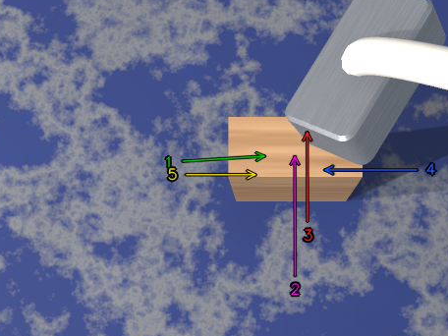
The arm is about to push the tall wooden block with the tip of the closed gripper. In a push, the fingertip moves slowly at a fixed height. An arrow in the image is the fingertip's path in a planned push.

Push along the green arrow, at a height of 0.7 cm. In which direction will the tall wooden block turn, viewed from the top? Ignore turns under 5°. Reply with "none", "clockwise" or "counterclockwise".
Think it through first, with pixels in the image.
The push goes from (182, 161) to (264, 156).
In the image, it goes mostly right.
The center of mass is at (292, 163). Projected to the push's height, it's at (291, 174).
The push's line passes above the center of mass.
Pushing right, above the center of mass, turns it clockwise.
Answer: clockwise
